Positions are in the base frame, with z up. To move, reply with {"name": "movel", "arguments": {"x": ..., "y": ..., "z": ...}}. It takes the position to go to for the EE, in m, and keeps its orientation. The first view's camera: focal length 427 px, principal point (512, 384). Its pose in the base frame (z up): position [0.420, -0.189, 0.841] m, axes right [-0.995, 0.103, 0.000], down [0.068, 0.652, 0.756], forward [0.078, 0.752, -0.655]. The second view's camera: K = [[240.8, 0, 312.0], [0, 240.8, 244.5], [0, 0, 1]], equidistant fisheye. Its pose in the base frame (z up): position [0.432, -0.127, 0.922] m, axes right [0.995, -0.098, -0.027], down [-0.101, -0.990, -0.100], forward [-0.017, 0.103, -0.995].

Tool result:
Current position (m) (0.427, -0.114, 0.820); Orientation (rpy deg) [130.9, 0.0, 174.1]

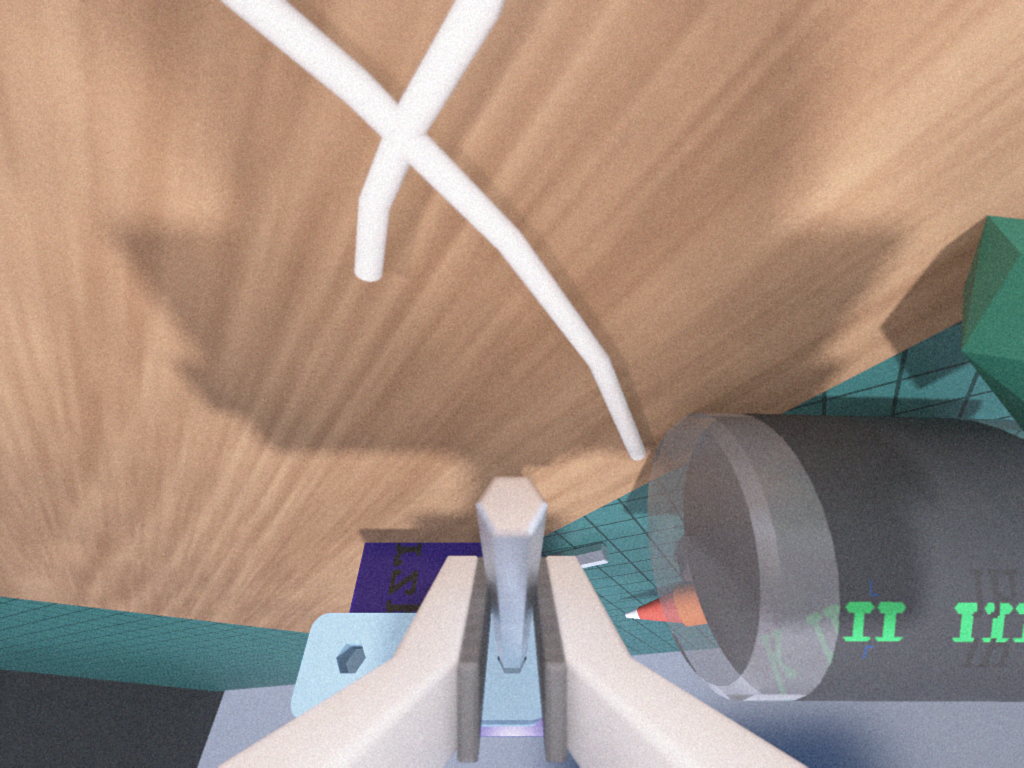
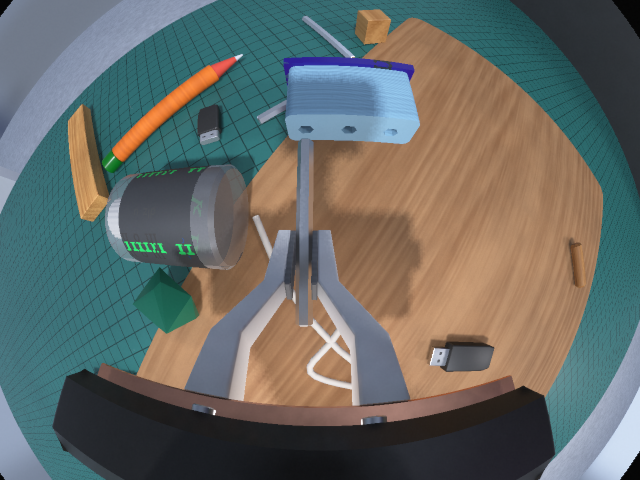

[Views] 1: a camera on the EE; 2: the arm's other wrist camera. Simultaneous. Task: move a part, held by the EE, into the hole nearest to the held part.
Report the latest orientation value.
[130.9, 0.0, 174.1]

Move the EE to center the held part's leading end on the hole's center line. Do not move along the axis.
{"name": "movel", "arguments": {"x": 0.427, "y": -0.114, "z": 0.820}}
